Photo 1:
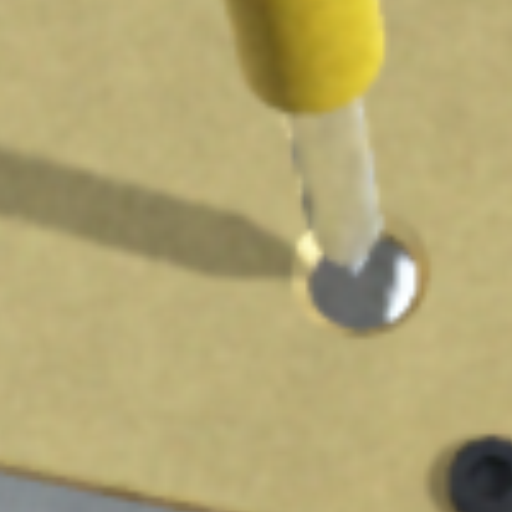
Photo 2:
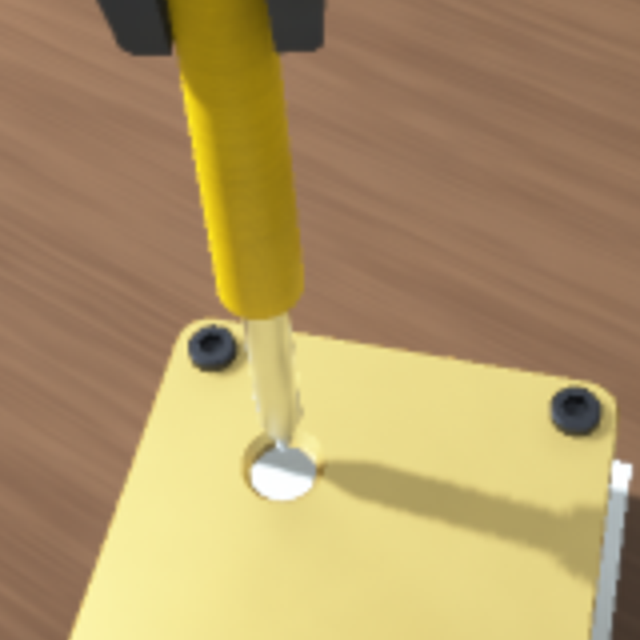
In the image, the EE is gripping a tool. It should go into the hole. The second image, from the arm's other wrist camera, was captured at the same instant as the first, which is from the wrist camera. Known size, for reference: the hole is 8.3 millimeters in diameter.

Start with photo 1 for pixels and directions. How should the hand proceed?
It's lined up and straight, so guide it straight in.
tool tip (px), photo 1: x=353, y=270
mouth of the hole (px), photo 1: x=360, y=271
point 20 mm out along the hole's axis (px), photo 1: x=337, y=152
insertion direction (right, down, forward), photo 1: [0.06, 0.59, 0.81]
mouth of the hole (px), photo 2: x=283, y=464
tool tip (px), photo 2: x=284, y=449
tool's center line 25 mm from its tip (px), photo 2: x=268, y=333
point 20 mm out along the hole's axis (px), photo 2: x=270, y=375
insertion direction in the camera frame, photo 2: [0.06, 0.71, 0.71]
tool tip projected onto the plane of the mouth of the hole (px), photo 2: x=285, y=458
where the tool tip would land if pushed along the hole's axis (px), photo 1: x=355, y=281
